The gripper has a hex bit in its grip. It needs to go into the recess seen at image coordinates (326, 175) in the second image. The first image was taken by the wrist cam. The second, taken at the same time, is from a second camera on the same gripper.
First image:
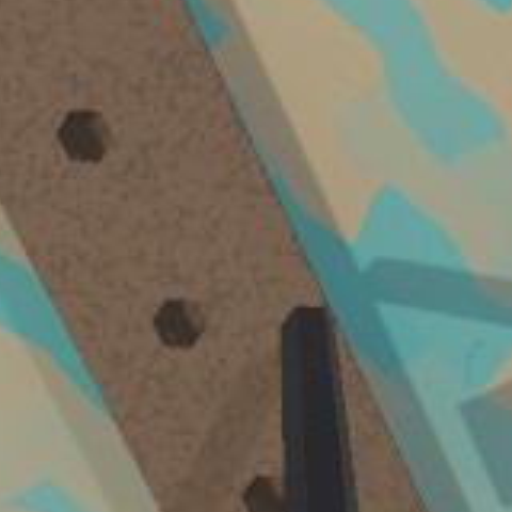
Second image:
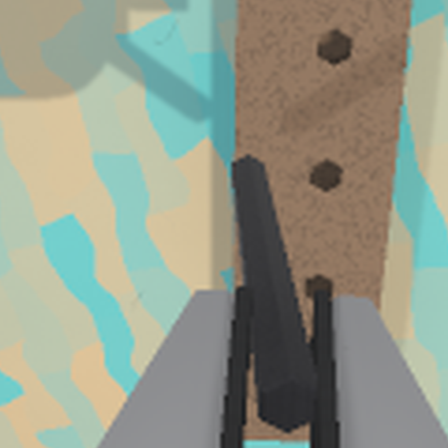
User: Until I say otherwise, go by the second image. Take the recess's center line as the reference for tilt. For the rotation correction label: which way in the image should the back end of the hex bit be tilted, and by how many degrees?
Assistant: Left, 6°
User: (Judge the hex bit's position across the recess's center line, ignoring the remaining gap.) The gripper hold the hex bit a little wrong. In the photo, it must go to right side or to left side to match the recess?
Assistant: Right side
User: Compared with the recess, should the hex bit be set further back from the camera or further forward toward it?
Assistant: Further back
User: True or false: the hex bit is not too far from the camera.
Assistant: True
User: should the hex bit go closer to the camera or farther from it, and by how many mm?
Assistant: farther from the camera, 6.0 mm
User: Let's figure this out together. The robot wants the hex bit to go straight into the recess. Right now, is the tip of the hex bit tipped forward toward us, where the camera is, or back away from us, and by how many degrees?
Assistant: Back away from us, 9 degrees.
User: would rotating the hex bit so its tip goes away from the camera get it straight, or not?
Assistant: no
